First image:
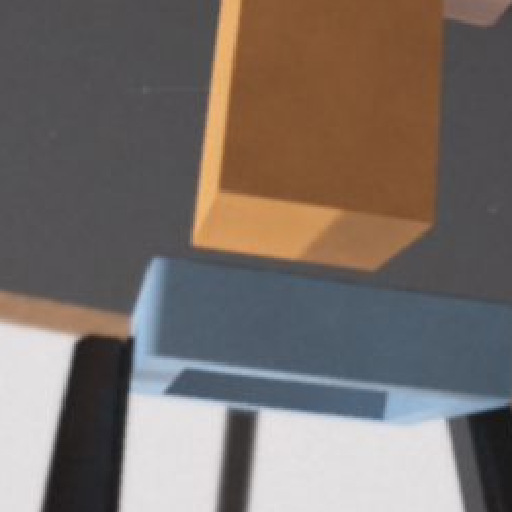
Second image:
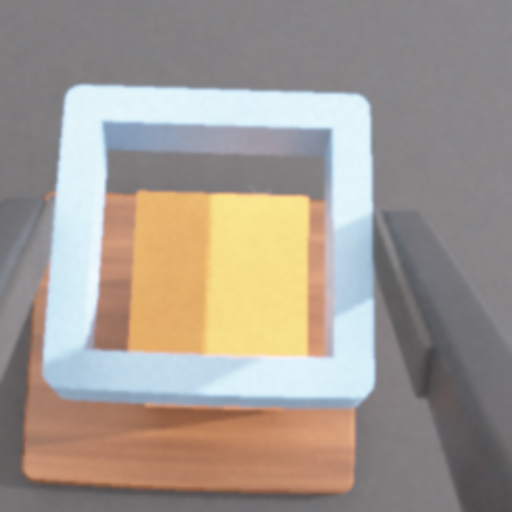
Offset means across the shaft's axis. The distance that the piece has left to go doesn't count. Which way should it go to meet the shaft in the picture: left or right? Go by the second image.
Right
